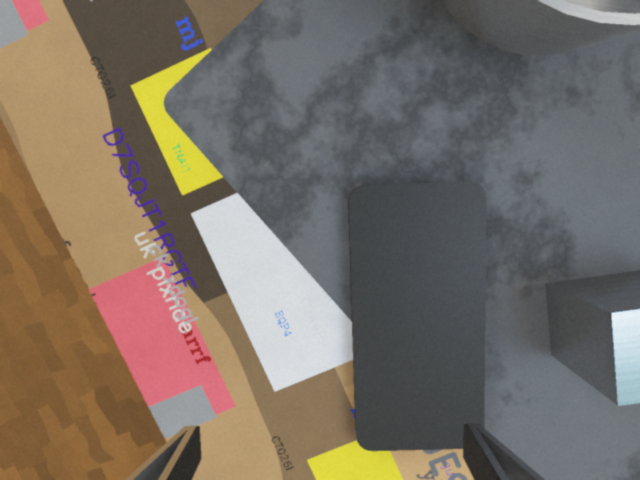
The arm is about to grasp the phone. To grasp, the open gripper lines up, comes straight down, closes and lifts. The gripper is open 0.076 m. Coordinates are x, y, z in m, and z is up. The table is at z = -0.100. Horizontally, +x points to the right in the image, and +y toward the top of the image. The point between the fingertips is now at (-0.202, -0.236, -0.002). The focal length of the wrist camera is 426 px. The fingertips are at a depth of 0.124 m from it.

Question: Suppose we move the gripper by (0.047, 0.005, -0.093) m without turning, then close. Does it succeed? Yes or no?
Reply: Yes

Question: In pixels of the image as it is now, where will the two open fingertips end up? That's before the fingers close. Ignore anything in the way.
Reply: (346, 323) and (498, 321)

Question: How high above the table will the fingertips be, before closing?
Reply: 0.005 m
